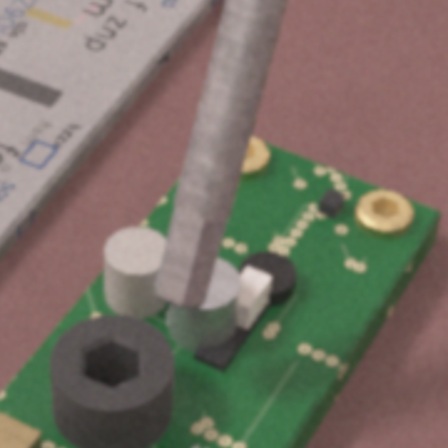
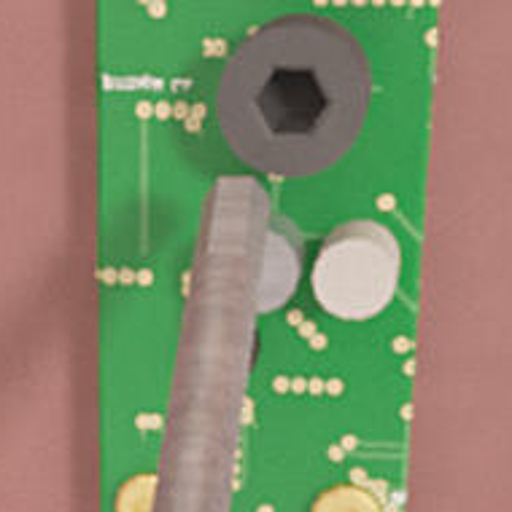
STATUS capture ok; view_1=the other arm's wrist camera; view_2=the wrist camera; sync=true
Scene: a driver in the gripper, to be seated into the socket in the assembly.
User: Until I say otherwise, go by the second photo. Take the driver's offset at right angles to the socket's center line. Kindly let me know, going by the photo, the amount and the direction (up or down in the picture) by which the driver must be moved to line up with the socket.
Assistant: Up, 7.2 mm
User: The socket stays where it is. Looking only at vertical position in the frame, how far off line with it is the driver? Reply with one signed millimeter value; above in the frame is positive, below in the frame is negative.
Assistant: -7.2 mm
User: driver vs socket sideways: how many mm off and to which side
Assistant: 3.7 mm, left
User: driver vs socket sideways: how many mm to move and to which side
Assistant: 3.7 mm, right
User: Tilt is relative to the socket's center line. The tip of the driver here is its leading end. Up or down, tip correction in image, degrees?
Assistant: Down 28°
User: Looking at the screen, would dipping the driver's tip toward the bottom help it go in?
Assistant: Yes
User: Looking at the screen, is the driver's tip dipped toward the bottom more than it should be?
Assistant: No
